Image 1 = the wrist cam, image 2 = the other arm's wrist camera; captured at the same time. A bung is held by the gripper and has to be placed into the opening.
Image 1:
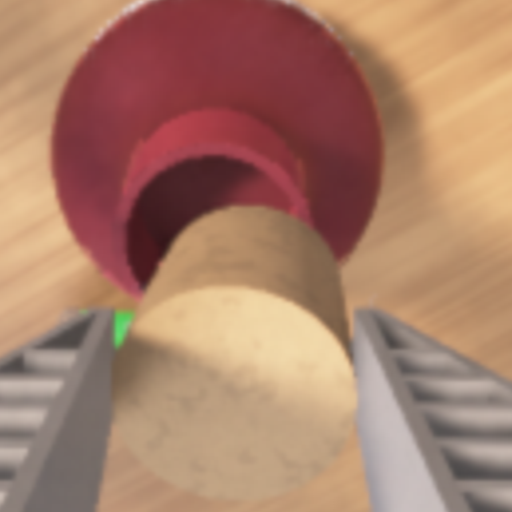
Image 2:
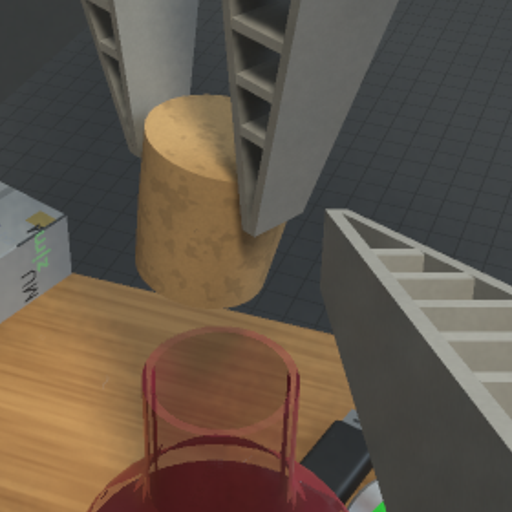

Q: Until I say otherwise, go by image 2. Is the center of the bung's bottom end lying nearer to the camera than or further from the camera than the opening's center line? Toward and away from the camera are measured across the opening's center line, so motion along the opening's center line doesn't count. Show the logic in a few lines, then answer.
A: Image 2: leading end at (200, 266), opening at (220, 378)
Image 1: leading end at (251, 289), opening at (212, 242)
Let g be the gap along the axis, d the offset away from image 2's camera, and s the offset to the right in image 2
s ≈ -4.6 mm
In image 2 it looks 23.8 mm out along the axis: 0.72 g + 0.69 d + 0.01 s = 23.8
In image 1 it looks 6.5 mm across the axis (right is positive): 0.81 d - 0.59 s = 6.5
Solving: g = 28.6 mm, d = 4.7 mm
=> further

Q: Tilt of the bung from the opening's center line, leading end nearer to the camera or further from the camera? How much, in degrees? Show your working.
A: If it were straight, the bung would be seen about 52° from end-on
It's seen about 53° from end-on
Its rear end leans 53 - 52 = 1° further from the camera, so its leading end points nearer to the camera
=> 1° nearer

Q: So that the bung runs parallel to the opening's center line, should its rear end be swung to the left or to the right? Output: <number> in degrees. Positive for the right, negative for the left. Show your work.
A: Leading end at (200, 266)
30 mm back along its center line: (224, 147)
If it were straight, that would be at (199, 147)
The difference has a component of 24.7 px to the right
At about 5.05 px/mm, that's 24.7 / 5.05 = 4.9 mm
Its rear end leans asin(4.9 / 30) = 9° that way, so its leading end points to the left
=> -9

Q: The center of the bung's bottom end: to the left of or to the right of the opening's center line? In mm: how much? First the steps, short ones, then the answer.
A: Leading end at (200, 266), opening at (220, 378)
Gap along the axis ≈ 28.6 mm
Pushed straight in, it lands at (200, 364)
Its miss has a component of 20.2 px to the left
Scale that way ≈ 4.39 px/mm
Offset = 20.2 / 4.39 = 4.6 mm
=> 4.6 mm left

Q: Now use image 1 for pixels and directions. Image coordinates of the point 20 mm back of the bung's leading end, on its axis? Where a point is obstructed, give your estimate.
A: (240, 352)

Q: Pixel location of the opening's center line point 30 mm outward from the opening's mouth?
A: (209, 295)

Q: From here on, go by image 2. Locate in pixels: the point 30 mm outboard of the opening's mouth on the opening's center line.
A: (221, 274)

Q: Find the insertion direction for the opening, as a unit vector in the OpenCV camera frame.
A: [0.03, 0.80, 0.60]

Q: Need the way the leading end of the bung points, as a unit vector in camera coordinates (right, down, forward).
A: [-0.13, 0.80, 0.59]

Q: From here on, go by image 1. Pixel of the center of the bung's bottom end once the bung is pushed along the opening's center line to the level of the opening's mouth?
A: (249, 239)

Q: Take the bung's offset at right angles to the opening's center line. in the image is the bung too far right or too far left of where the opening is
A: too far right

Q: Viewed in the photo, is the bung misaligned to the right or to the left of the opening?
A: Right
